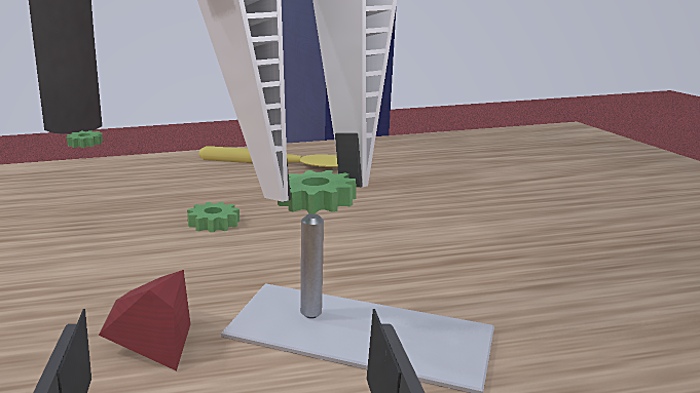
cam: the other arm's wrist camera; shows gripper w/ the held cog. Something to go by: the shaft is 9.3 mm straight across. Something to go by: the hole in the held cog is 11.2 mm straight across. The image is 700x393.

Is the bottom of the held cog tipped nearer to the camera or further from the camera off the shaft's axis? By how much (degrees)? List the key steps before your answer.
If it were straight, the held cog would be seen about 70° from end-on
It's seen about 71° from end-on
Its top leans 71 - 70 = 1° further from the camera, so its bottom points nearer to the camera
Answer: Nearer, 1 degree

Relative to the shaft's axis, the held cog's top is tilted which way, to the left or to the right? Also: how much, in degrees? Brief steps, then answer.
Bottom at (316, 200)
10 mm back along its center line: (315, 176)
If it were straight, that would be at (316, 176)
The difference has a component of 1.2 px to the left
At about 2.5 px/mm, that's 1.2 / 2.5 = 0.5 mm
Its top leans asin(0.5 / 10) = 3° that way, so its bottom points to the right
Answer: Left, 3 degrees

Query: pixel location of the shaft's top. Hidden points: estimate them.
(312, 216)

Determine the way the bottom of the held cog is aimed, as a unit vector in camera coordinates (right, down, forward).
[0.08, 0.94, 0.33]

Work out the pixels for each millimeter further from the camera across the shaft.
0.9

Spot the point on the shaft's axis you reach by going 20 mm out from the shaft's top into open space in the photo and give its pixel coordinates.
(313, 169)

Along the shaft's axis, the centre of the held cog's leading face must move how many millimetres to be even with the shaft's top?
7.2 mm

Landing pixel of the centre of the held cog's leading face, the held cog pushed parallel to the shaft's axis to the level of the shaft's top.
(315, 216)
